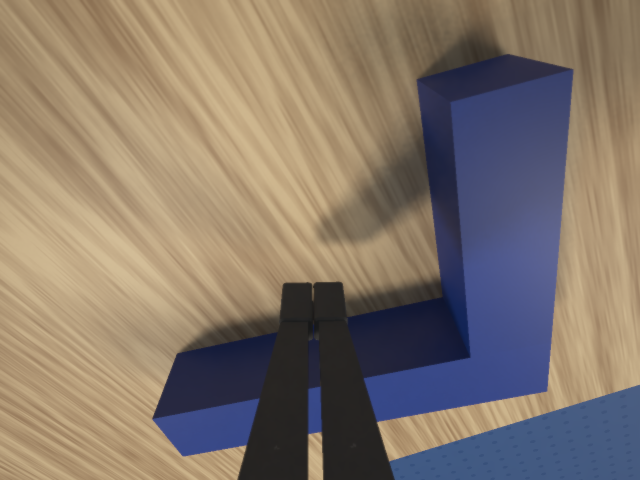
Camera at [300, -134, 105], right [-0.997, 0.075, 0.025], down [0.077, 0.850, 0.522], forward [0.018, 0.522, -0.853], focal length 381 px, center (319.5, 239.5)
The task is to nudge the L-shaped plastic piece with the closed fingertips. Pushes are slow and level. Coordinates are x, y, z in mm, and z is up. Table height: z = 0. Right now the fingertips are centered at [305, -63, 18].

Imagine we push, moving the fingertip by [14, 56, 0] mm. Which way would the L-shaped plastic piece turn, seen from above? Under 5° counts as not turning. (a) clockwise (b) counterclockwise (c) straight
b

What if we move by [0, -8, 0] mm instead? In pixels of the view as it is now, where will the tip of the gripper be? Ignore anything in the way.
[310, 270]
